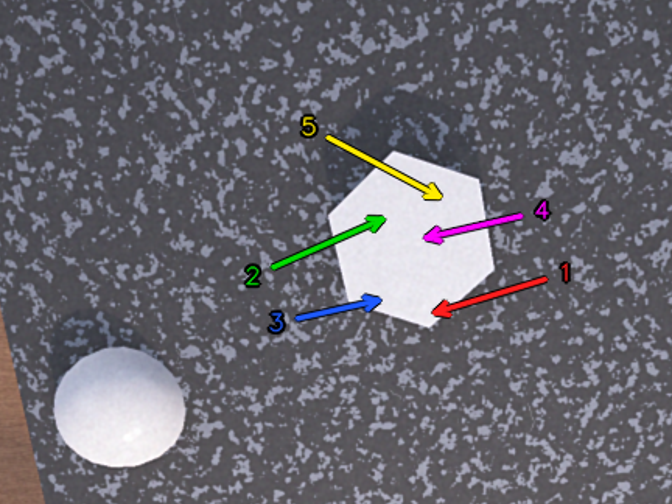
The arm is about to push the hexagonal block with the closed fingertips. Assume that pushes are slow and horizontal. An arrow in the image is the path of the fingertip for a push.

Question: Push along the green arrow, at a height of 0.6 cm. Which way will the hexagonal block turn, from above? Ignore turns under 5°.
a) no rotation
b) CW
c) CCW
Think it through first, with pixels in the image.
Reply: The push goes from (273, 267) to (382, 219).
In the image, it goes mostly right.
The center of mass is at (411, 243).
The push's line passes above the center of mass.
Pushing right, above the center of mass, turns it clockwise.
Answer: b
